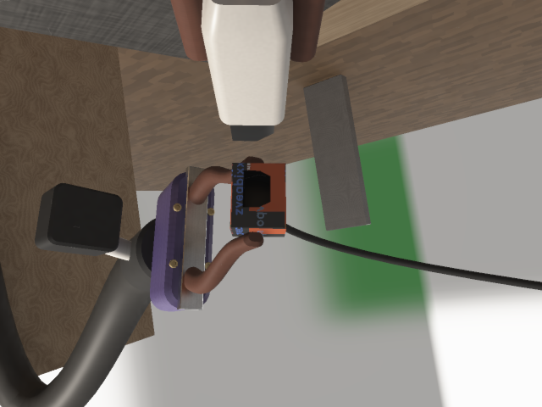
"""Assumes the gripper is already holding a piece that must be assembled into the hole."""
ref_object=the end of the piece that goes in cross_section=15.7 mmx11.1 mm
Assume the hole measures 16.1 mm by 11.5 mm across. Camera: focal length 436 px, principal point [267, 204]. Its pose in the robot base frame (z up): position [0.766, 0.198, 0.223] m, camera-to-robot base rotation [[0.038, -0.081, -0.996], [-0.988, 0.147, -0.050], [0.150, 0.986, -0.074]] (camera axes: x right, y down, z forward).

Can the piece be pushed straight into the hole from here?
Yes. It's lined up and straight, so guide it straight in.
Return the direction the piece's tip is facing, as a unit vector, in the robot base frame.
[-0.98, 0.00, 0.20]
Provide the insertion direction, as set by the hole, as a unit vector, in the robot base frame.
[-0.98, 0.00, 0.20]
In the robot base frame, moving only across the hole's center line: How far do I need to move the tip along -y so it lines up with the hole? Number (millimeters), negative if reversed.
-0.2
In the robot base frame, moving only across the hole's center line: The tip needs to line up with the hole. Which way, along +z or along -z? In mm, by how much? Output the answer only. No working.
0.0 mm
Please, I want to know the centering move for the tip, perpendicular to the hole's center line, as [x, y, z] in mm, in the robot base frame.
[0.0, 0.2, 0.0]
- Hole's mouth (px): [256, 188]
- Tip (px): [253, 115]
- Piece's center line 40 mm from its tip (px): [248, 13]
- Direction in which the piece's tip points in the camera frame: [-0.01, 0.28, 0.96]
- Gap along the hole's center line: 64.3 mm
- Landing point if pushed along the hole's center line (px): [257, 188]
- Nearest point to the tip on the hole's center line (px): [253, 115]
